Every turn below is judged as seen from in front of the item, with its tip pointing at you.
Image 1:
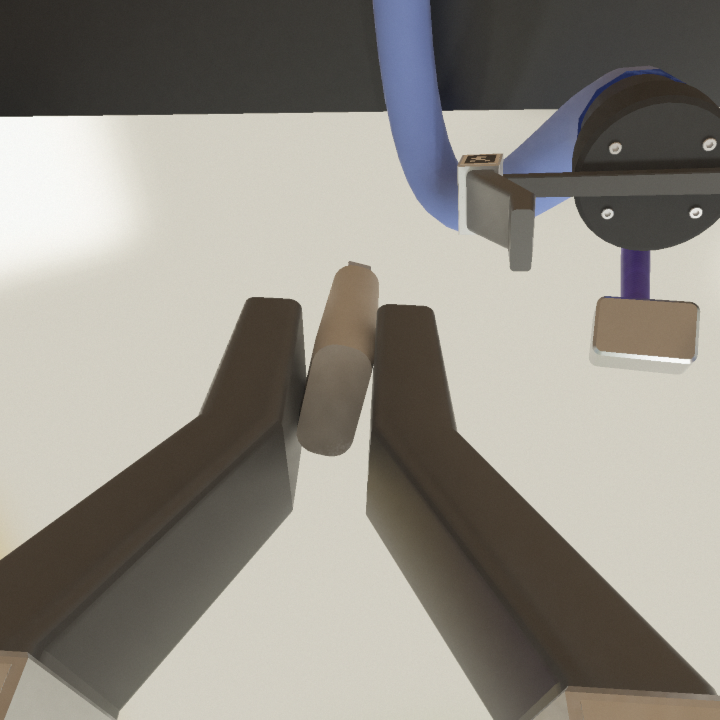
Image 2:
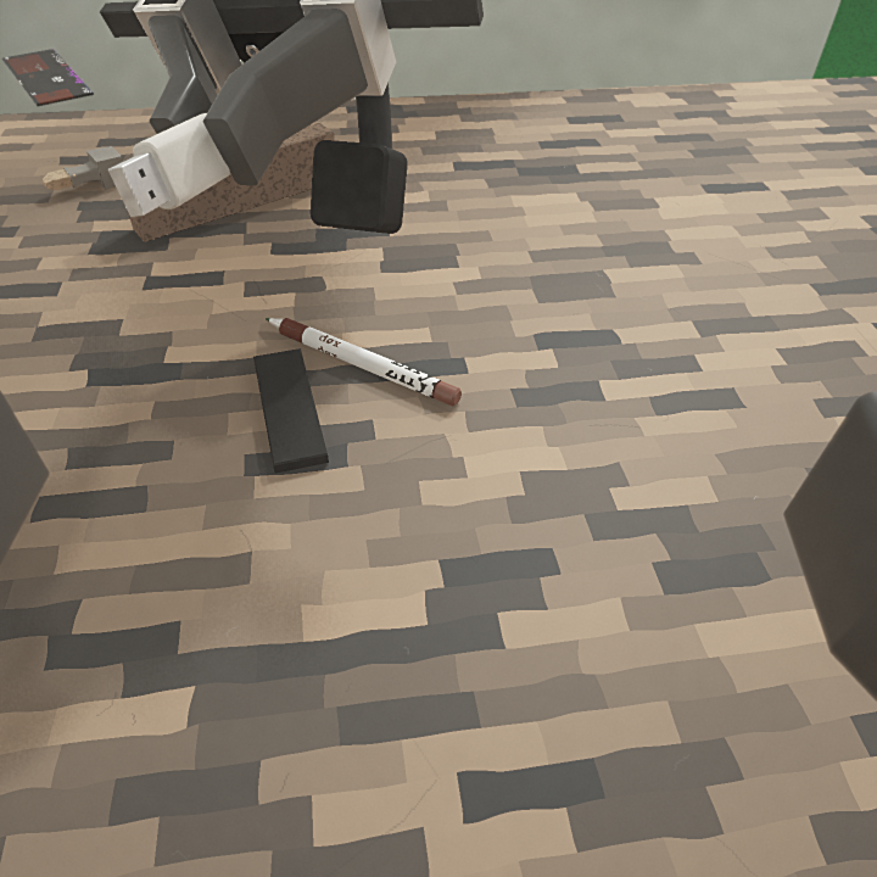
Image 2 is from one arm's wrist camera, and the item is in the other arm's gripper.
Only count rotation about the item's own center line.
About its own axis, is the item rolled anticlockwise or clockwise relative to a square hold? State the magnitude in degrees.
anticlockwise, 11.0°
